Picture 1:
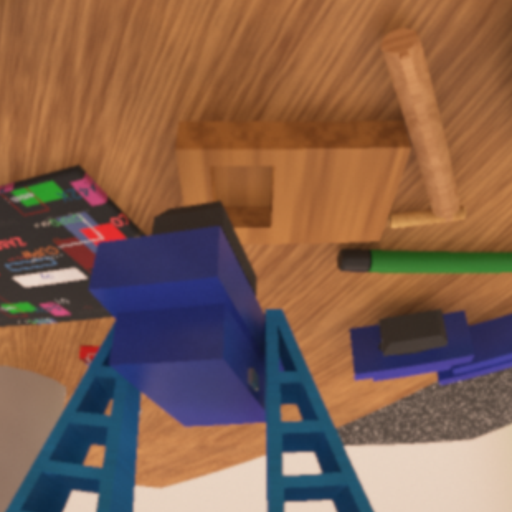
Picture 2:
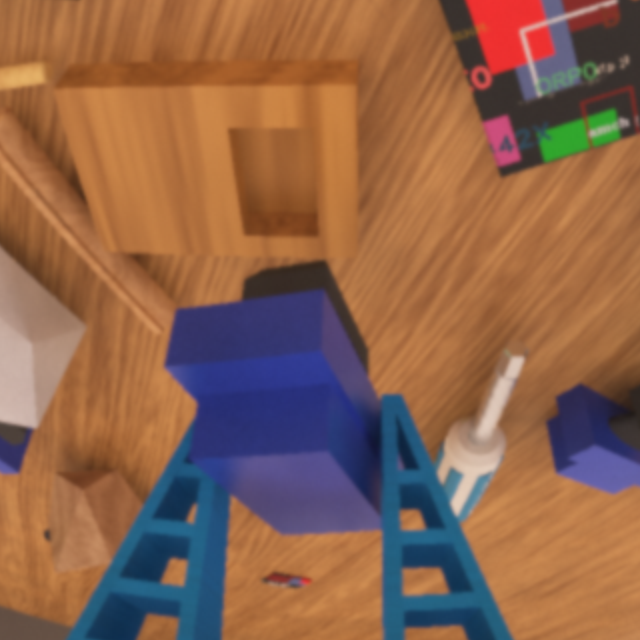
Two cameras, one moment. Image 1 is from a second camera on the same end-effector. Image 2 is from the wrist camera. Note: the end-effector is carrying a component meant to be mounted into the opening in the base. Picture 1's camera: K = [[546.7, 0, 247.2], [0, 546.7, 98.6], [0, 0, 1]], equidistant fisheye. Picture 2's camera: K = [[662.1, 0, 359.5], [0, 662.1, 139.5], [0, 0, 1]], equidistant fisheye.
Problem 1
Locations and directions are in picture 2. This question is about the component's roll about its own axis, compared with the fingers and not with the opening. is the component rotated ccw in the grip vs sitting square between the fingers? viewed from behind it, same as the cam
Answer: yes
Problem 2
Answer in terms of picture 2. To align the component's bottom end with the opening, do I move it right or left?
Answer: left
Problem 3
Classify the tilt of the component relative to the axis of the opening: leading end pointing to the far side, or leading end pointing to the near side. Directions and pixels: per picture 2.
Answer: near side
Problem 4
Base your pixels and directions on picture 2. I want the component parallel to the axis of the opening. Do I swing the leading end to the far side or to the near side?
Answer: far side
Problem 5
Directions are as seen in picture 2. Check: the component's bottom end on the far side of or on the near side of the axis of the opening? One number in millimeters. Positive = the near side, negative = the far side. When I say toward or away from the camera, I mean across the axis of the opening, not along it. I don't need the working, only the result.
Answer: -12
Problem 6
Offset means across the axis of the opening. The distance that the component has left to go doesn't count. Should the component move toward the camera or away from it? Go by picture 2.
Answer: toward
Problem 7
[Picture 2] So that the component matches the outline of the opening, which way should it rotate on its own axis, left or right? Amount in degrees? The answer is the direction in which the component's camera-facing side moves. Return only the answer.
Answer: right, 15°
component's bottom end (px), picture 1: [209, 232]
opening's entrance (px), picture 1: [242, 199]
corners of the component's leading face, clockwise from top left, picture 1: [169, 208], [220, 200], [245, 253], [199, 260]
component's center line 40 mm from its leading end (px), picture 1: [201, 384]
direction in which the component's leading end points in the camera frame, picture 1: [0.00, -0.64, 0.77]
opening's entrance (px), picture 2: [275, 185]
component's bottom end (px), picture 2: [311, 298]
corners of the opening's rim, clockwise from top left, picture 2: [227, 127], [313, 127], [319, 237], [243, 236]
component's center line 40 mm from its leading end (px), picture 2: [301, 483]
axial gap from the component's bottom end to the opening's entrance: 20 mm
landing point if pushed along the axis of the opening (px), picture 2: [316, 231]
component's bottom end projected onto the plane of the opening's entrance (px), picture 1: [212, 170]
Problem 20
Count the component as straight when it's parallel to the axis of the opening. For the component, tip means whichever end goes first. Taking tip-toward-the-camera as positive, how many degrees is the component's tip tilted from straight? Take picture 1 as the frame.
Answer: -4 degrees
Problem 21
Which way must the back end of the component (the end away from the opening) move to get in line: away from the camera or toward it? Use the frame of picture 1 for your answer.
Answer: Away from the camera
